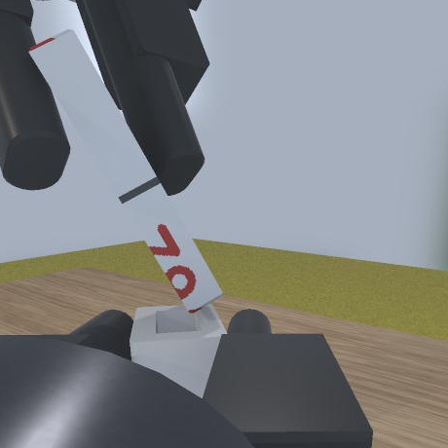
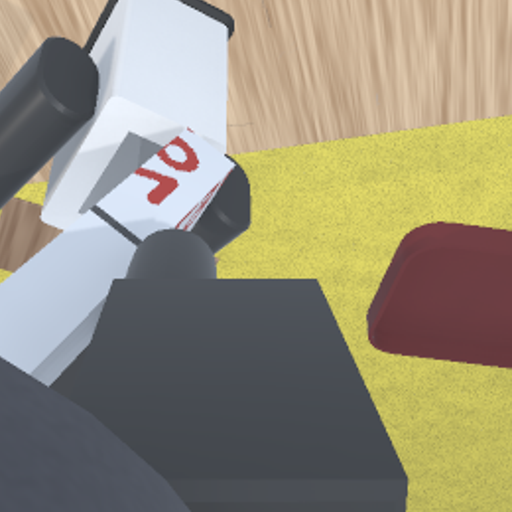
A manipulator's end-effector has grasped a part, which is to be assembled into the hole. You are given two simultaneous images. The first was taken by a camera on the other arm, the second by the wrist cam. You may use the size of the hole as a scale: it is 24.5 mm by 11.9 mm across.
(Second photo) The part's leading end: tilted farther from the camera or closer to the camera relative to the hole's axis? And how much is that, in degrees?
Farther, 13°
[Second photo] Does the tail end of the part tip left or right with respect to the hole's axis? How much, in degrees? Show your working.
Leading end at (185, 188)
50 mm back along its center line: (37, 329)
If it were straight, that would be at (171, 411)
The difference has a component of 140.2 px left
At about 6.73 px/mm, that's 140.2 / 6.73 = 20.8 mm
Its tail end leans asin(20.8 / 50) = 25° that way, so its leading end points right
=> Left, 25°
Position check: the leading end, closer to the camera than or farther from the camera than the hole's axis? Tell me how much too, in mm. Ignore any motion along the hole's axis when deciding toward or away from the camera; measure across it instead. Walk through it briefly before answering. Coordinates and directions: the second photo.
The second photo: leading end at (185, 188), hole at (129, 185)
The first photo: leading end at (202, 298), hole at (177, 319)
Let g be the gap along the axis, d the offset away from the second photo's camera, and s the offset to the right in the second photo
s ≈ 10.8 mm
In the second photo it looks -0.9 mm out along the axis: 0.68 g + 0.73 d - 0.03 s = -0.9
In the first photo it looks 6.2 mm out along the axis: 0.97 g - 0.24 d + 0.11 s = 6.2
Solving: g = 4.0 mm, d = -4.6 mm
=> Closer, 4.6 mm
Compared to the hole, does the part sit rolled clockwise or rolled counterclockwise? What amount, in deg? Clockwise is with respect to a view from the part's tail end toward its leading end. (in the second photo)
Counterclockwise, 3°
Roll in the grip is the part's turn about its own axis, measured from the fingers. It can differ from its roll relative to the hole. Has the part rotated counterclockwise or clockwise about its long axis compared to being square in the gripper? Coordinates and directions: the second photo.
Clockwise
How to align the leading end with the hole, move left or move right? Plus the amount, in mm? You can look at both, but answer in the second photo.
Left, 10.8 mm
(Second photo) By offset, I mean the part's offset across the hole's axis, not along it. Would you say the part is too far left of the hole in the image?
No
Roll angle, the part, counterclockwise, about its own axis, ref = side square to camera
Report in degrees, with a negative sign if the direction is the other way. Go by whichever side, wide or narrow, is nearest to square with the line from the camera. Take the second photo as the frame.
11
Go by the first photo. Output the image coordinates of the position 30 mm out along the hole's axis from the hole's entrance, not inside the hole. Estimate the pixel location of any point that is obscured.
(170, 211)
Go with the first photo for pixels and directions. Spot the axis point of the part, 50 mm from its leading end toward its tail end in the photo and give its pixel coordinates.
(106, 137)
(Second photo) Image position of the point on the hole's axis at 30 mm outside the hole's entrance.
(114, 302)
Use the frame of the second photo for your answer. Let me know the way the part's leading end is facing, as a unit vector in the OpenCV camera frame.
[0.41, -0.50, 0.77]
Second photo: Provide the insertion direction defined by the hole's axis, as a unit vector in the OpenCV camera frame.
[0.02, -0.75, 0.66]
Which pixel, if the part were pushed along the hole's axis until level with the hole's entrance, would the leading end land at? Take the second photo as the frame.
(186, 173)
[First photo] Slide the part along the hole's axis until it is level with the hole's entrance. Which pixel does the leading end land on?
(203, 311)
